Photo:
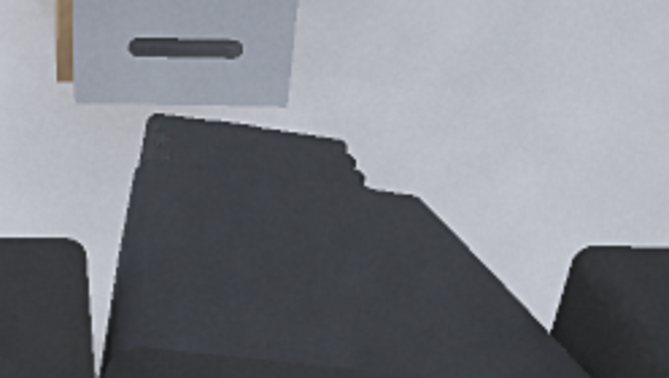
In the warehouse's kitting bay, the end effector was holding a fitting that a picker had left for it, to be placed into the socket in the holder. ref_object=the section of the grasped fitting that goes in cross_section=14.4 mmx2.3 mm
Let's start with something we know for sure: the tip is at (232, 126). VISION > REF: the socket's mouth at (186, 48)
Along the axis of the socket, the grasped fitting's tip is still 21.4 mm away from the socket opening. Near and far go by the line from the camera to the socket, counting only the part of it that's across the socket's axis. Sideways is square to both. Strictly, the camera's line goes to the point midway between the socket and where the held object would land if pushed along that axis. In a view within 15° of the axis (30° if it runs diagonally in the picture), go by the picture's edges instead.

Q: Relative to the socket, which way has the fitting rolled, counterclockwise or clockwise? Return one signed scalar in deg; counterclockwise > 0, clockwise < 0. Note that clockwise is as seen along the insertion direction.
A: -7
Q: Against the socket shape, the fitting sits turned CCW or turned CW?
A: CW
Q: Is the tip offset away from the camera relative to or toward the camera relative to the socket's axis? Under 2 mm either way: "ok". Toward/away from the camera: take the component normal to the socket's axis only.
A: away
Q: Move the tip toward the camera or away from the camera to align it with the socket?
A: toward
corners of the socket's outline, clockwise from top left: (129, 37), (242, 40), (241, 59), (129, 56)
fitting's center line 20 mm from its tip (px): (265, 210)
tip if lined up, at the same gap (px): (209, 112)
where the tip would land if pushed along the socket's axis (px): (206, 60)
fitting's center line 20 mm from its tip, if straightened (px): (265, 210)
